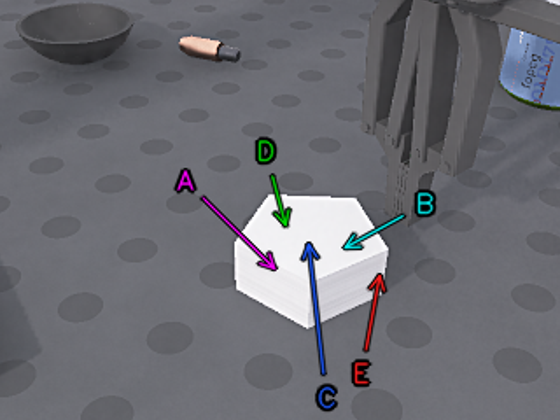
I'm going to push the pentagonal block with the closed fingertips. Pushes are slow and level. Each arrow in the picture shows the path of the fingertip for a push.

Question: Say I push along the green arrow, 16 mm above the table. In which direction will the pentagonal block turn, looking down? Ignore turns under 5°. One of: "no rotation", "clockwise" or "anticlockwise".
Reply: anticlockwise
